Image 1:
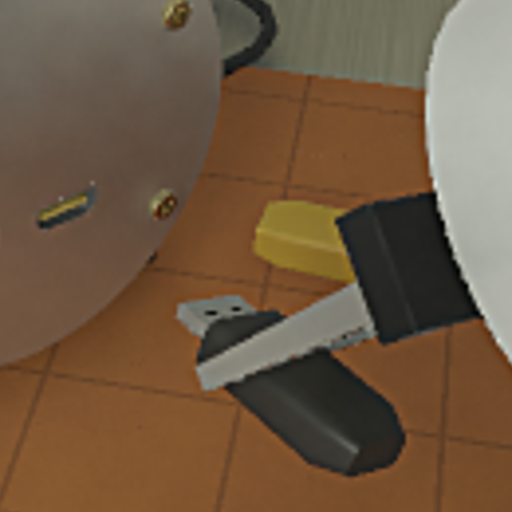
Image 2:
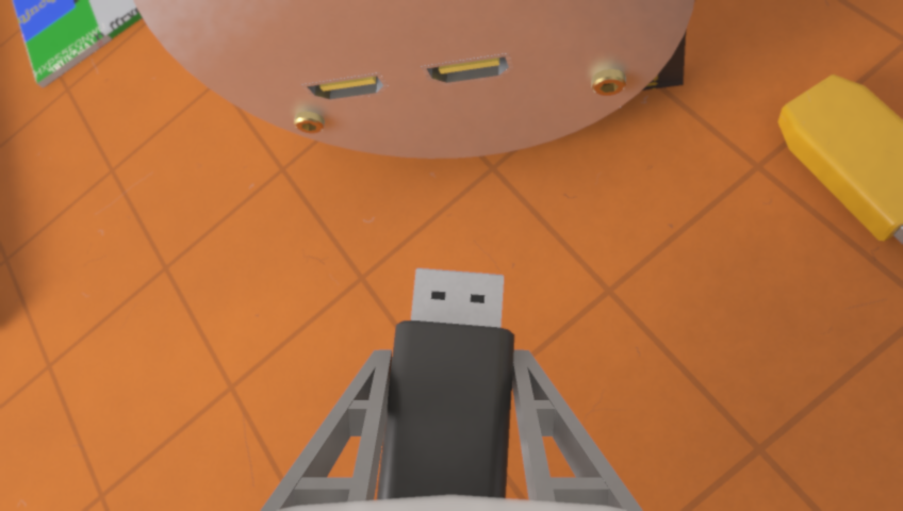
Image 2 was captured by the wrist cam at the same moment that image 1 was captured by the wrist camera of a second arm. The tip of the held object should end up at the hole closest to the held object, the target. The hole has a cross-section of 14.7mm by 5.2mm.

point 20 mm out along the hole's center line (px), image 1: (133, 259)
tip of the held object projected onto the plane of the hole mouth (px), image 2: (466, 68)
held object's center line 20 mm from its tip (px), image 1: (278, 371)
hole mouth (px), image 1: (67, 210)
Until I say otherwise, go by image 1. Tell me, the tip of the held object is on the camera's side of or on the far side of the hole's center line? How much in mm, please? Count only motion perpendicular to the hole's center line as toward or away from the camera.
0.8 mm to the camera's side
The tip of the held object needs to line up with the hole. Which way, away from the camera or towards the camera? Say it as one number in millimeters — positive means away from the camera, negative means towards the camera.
0.8
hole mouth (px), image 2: (468, 70)
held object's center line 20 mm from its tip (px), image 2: (449, 400)
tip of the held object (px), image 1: (204, 308)
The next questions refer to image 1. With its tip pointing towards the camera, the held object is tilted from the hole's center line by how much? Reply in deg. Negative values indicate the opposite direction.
-1
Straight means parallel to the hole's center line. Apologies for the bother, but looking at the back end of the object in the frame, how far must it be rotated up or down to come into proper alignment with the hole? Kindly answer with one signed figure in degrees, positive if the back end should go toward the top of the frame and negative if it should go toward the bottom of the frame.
+3°
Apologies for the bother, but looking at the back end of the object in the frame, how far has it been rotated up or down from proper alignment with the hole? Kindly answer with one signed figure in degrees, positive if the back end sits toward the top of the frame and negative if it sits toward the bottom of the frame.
-3°
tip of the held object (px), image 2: (459, 274)
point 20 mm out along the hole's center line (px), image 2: (465, 168)
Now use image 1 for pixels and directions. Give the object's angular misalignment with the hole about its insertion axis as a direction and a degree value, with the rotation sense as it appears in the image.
clockwise 17 deg
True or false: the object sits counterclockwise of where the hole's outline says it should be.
False.
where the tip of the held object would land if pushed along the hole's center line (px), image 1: (66, 206)
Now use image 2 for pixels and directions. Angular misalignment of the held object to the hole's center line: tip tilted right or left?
right
